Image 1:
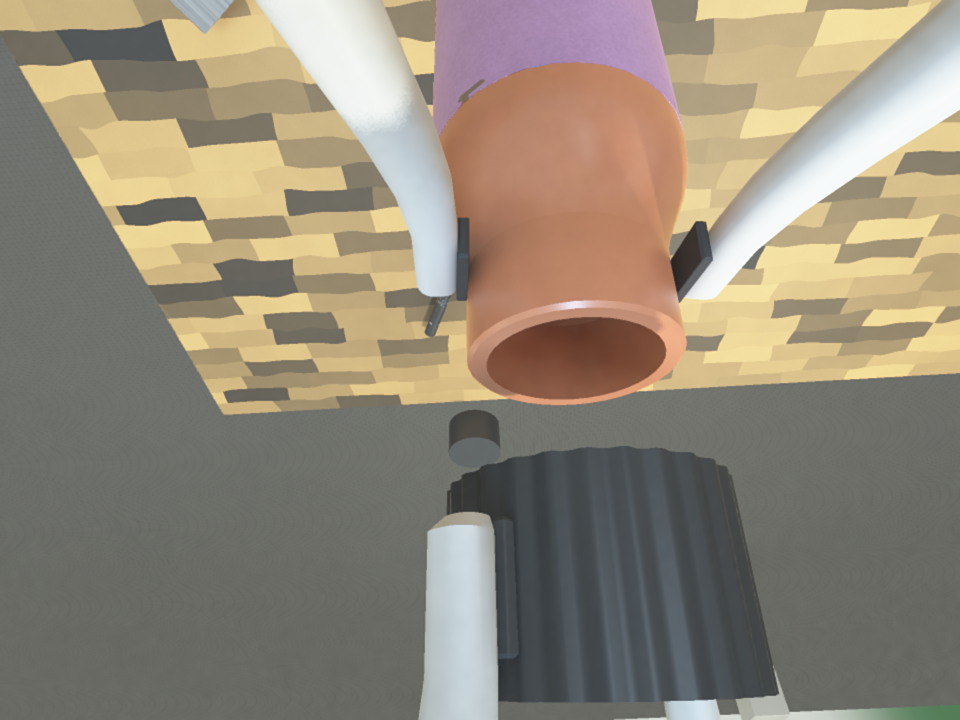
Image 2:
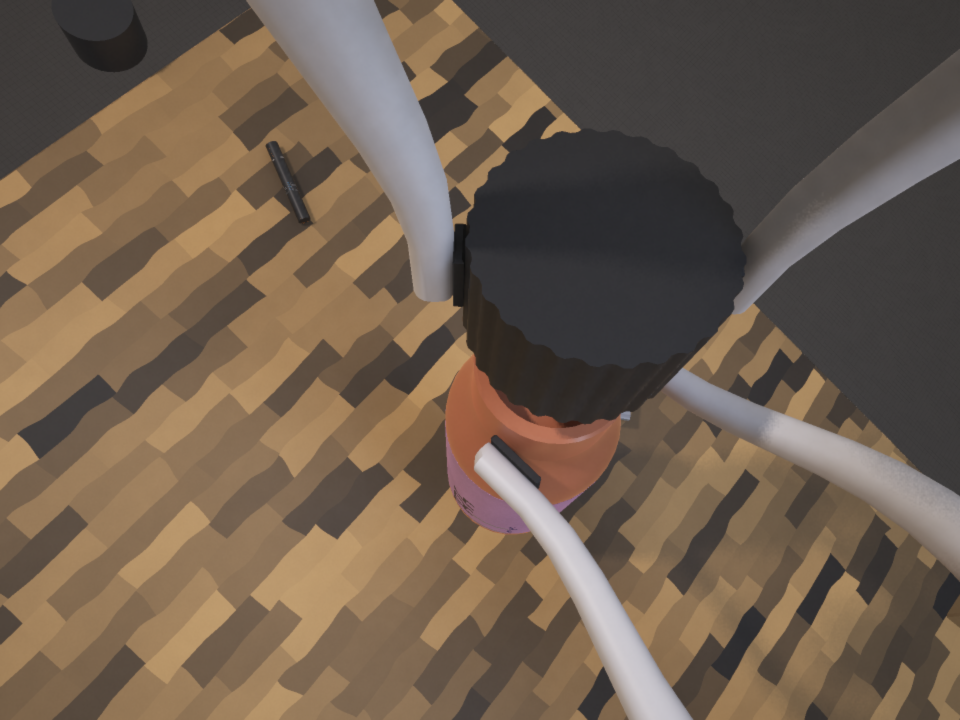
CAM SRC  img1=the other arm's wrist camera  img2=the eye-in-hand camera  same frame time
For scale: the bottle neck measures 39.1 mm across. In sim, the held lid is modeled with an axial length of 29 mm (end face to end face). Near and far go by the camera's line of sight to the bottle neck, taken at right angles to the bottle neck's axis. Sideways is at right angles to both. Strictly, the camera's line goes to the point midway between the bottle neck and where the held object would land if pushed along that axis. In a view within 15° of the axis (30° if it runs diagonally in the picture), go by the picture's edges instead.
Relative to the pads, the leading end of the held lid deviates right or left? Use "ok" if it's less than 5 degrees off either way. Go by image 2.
ok

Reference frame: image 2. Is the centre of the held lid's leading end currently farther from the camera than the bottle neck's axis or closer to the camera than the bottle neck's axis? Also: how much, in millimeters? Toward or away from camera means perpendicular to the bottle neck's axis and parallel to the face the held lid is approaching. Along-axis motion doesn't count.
Farther, 0.5 mm

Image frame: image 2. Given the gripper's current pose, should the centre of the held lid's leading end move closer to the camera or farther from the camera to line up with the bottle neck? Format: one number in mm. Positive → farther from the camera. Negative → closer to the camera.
-0.5
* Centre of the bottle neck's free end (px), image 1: (574, 363)
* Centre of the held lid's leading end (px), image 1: (584, 492)
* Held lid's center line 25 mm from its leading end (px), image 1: (601, 664)
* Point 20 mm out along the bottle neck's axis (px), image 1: (585, 471)
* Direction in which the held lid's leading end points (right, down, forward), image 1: [-0.02, -0.89, 0.46]
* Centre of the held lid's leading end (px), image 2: (572, 318)
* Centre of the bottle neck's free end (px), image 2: (554, 363)
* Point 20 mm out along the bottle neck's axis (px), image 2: (569, 328)
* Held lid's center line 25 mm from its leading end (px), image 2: (600, 250)
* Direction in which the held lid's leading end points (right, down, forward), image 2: [-0.04, 0.38, 0.92]
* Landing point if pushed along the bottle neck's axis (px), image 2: (554, 361)
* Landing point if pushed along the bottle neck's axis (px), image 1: (572, 364)

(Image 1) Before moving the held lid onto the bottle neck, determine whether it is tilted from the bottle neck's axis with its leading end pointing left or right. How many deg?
Right, 0.1 degrees
